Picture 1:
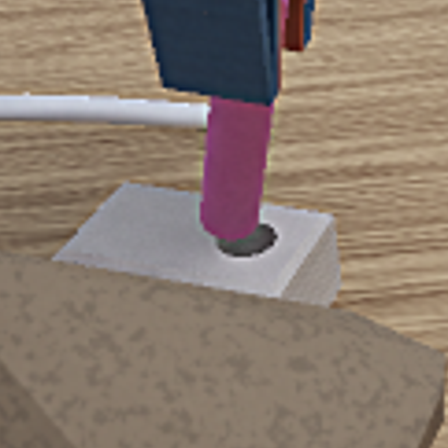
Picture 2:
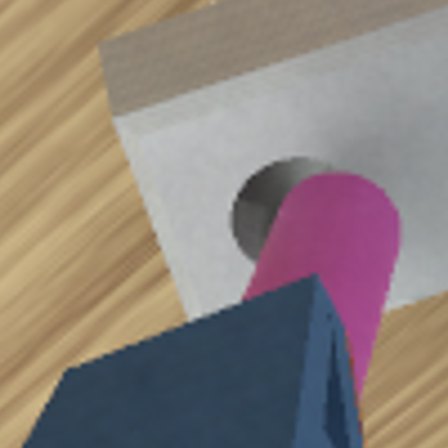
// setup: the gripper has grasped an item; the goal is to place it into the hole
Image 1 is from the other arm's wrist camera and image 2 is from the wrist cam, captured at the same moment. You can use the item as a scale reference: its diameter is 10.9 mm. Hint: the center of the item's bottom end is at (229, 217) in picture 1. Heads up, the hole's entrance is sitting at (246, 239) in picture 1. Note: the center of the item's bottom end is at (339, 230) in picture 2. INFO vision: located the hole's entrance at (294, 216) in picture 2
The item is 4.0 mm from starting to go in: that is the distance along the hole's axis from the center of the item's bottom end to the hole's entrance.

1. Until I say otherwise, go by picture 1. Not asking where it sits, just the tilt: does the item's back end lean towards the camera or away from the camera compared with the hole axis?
towards

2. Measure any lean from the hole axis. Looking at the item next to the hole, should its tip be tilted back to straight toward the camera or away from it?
Its tip should be tilted back toward the camera.

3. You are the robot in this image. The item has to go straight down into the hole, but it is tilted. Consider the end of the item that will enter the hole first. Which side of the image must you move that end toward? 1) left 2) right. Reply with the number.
2

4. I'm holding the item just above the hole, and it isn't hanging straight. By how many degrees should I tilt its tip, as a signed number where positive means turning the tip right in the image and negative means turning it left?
10.3°
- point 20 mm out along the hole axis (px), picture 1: (231, 148)
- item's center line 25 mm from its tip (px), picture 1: (239, 122)
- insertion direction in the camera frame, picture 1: [0.06, 0.81, 0.59]
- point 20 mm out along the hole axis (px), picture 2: (336, 331)
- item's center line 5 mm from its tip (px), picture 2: (331, 254)
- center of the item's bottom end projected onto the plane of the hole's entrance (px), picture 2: (330, 209)
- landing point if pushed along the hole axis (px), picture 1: (232, 235)

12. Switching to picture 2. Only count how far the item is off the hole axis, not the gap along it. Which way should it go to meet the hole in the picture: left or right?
Left

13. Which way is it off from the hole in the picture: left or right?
Right
